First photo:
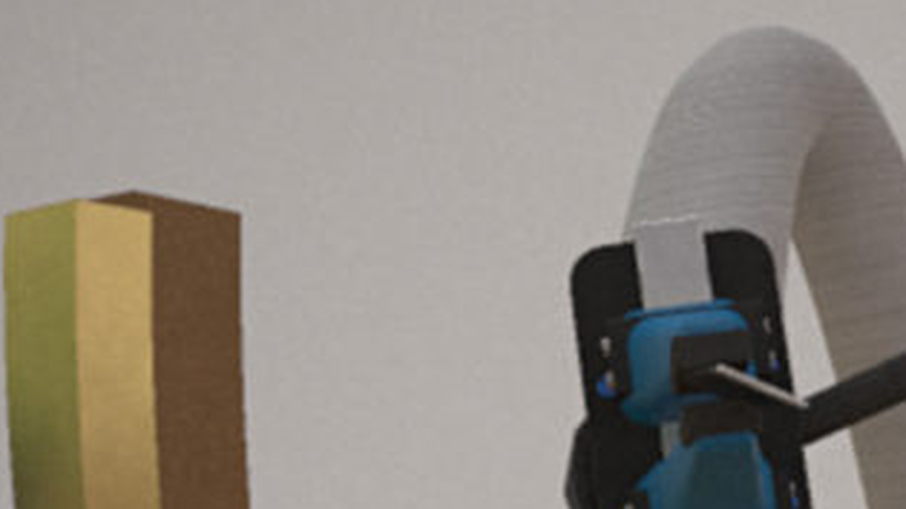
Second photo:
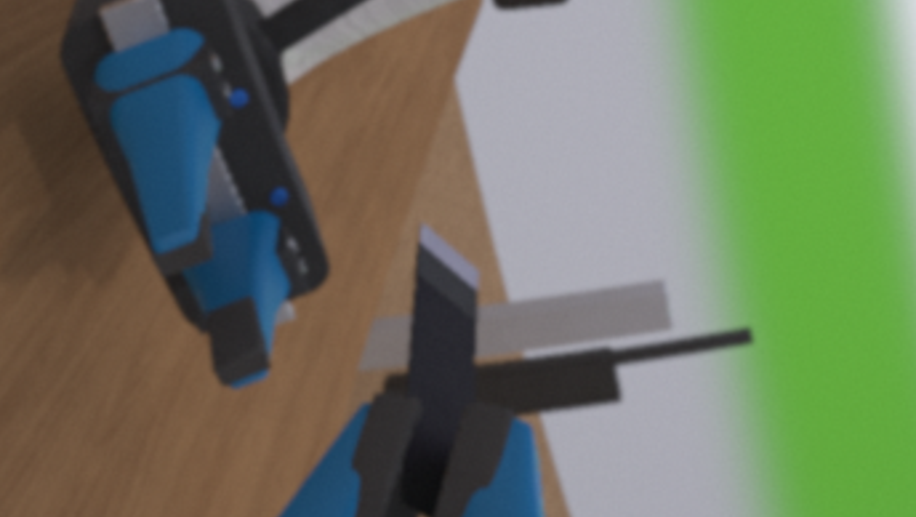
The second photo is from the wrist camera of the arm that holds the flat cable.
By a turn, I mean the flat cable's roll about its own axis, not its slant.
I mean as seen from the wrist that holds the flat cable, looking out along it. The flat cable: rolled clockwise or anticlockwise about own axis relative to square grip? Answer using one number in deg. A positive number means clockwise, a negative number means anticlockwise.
-29

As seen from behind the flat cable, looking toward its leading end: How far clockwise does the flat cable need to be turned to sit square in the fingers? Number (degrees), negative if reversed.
29

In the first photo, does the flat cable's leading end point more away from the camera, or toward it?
Toward

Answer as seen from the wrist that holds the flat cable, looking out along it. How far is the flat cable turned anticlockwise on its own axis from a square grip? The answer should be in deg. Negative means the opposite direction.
29
